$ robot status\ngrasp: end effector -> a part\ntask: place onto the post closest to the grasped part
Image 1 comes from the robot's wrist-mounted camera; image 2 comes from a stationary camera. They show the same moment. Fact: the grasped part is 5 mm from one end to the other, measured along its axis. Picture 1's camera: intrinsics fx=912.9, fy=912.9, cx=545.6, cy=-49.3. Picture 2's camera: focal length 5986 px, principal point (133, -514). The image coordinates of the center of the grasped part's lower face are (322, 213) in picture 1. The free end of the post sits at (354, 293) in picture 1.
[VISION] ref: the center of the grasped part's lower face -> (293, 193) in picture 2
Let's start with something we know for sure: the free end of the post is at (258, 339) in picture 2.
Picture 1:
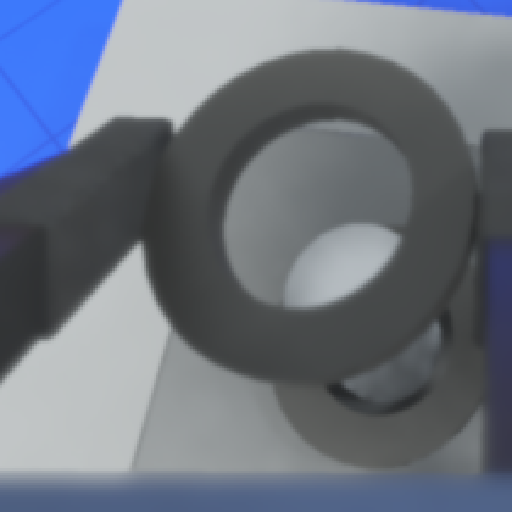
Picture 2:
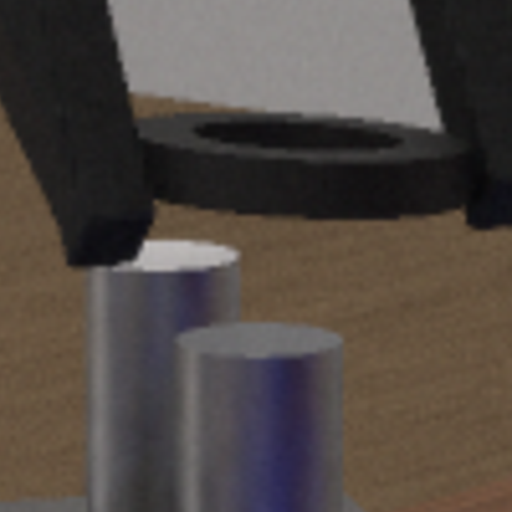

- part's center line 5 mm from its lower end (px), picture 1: (310, 200)
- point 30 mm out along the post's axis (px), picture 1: (309, 224)
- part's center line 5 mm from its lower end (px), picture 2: (296, 141)
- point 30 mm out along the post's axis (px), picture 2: (257, 30)
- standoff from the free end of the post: 15 mm
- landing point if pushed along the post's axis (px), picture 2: (294, 348)
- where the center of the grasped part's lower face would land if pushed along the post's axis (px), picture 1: (342, 248)

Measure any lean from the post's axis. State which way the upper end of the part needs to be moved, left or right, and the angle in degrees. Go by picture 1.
Right, 4 degrees

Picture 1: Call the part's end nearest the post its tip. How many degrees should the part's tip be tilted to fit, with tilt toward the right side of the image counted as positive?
-4°

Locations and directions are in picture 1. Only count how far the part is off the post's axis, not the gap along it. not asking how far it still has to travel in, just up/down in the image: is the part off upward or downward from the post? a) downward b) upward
b

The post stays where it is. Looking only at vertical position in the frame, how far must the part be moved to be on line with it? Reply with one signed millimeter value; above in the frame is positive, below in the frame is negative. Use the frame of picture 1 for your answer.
-5 mm

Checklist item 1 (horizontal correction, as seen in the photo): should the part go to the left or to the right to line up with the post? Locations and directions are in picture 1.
Right

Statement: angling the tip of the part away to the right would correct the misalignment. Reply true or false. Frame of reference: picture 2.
true

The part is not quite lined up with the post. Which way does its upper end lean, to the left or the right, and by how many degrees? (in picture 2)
To the right, 3°
